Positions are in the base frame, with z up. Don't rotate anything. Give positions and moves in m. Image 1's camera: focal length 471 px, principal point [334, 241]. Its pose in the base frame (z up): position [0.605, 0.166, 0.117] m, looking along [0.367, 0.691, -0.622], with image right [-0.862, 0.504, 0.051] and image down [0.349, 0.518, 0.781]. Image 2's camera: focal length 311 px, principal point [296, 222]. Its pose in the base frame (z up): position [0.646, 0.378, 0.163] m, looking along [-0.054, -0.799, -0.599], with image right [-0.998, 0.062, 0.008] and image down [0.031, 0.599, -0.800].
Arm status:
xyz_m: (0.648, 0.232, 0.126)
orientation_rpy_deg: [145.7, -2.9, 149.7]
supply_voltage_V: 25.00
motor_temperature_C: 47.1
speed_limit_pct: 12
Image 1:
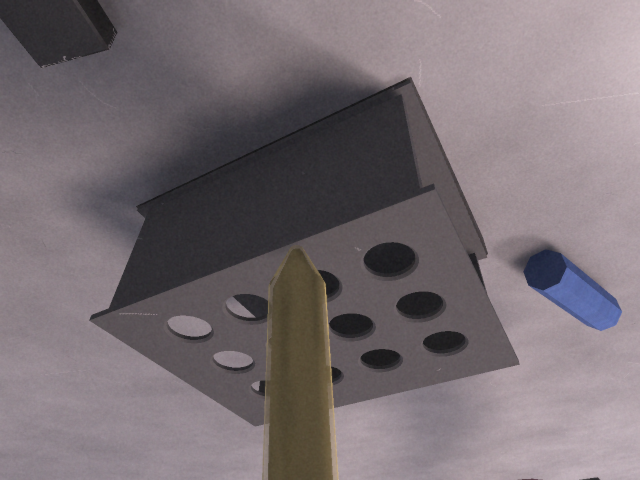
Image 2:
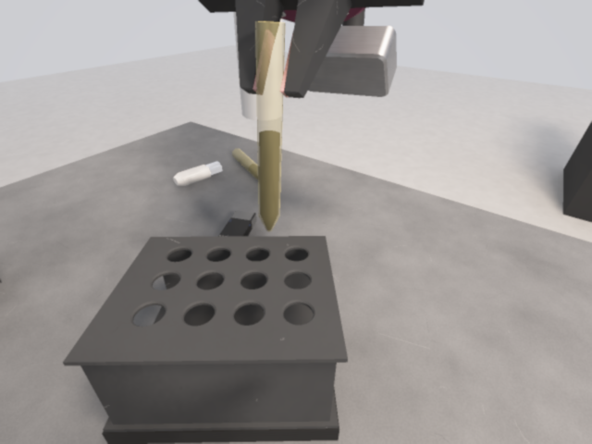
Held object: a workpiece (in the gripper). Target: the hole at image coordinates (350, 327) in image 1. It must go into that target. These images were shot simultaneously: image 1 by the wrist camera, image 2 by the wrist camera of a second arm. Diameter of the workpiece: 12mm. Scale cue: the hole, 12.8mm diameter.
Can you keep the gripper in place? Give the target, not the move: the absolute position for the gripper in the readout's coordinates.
(0.648, 0.232, 0.126)
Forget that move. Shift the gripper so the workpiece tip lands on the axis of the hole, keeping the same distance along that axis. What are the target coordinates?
(0.655, 0.270, 0.130)
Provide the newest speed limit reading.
12%
